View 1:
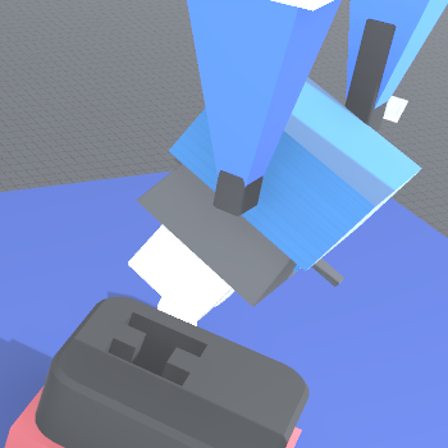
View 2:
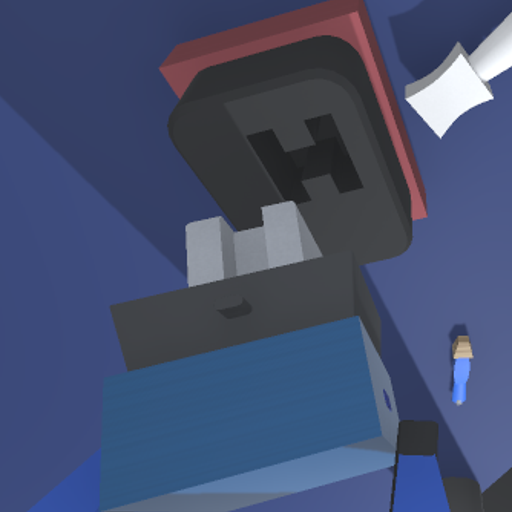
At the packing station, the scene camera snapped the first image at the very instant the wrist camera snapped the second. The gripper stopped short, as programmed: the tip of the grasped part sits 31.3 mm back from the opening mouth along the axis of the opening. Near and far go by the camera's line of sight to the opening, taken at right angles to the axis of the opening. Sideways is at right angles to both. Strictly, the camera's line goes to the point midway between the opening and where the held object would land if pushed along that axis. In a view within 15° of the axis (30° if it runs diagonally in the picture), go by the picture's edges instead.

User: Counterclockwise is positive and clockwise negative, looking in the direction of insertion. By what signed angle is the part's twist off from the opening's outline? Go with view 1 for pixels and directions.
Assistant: -9.2°
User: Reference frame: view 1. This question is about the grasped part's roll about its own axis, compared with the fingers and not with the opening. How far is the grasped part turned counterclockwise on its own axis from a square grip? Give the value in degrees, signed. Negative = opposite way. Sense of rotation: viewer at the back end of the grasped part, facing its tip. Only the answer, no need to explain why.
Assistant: 4.3
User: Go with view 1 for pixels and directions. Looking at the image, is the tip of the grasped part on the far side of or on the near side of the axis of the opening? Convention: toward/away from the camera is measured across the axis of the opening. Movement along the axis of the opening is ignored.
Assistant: Near side
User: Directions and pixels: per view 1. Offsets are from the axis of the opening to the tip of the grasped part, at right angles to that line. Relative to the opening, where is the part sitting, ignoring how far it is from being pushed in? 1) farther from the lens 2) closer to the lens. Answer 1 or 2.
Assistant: 2
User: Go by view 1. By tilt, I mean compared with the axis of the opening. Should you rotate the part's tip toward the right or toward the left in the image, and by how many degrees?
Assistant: Toward the right, 19.9°
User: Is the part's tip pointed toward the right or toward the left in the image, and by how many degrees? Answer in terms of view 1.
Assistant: Toward the left, 19.9°
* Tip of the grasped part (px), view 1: [176, 282]
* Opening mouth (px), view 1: [156, 347]
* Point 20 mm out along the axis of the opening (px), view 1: [175, 298]
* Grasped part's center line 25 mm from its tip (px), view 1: [233, 223]
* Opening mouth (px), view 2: [308, 163]
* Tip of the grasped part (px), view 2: [260, 238]
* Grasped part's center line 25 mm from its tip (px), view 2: [270, 326]
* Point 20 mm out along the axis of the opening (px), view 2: [299, 204]
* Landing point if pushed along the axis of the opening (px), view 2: [279, 169]
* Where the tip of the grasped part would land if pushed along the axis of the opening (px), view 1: [145, 361]
